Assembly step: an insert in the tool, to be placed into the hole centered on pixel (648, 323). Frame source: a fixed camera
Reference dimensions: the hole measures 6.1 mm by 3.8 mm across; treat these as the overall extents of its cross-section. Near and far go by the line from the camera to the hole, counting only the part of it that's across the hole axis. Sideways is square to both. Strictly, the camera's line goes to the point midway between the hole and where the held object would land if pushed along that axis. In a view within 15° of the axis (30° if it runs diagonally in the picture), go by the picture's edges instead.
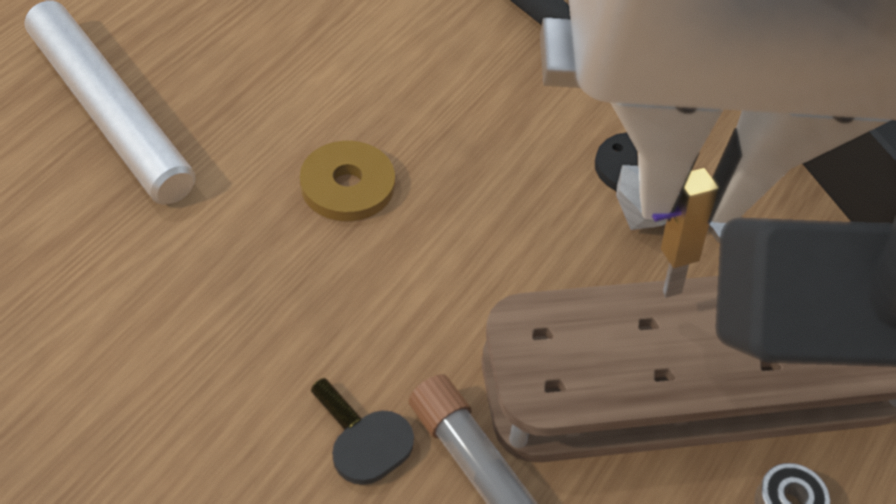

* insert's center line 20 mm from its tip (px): (682, 243)
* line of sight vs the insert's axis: 41°
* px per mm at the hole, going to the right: 3.6
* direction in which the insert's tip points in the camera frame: [0.00, 0.67, 0.75]
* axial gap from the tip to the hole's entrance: 11 mm
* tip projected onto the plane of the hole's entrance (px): (663, 313)
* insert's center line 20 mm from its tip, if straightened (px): (687, 248)
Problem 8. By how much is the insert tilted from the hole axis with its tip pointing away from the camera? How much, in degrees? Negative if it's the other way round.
-3
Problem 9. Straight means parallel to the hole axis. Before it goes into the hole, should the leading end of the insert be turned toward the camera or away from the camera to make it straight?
away
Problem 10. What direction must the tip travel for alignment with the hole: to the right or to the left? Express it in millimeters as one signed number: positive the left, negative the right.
3
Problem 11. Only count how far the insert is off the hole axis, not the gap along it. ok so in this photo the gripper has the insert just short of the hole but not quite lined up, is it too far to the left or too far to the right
too far to the right
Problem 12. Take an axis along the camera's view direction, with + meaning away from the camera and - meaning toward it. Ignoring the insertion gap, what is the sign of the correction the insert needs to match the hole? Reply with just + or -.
-
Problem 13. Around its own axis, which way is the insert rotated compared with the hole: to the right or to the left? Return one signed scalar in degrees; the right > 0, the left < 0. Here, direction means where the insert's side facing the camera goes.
11
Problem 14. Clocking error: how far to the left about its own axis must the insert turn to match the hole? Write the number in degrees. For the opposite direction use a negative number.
11
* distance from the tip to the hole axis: 6 mm
